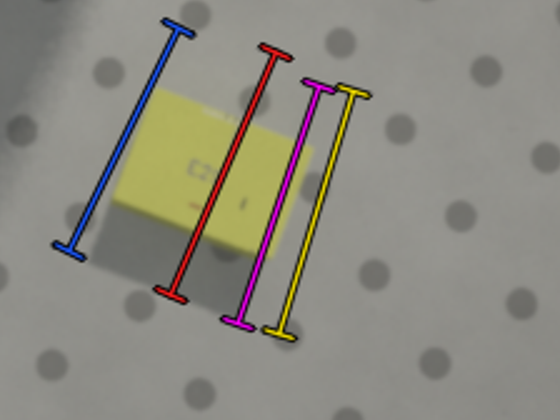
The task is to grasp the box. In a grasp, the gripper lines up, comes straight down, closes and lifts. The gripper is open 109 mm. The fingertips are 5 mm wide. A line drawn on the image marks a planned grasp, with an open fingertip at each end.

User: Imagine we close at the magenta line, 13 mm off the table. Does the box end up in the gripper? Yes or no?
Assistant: Yes
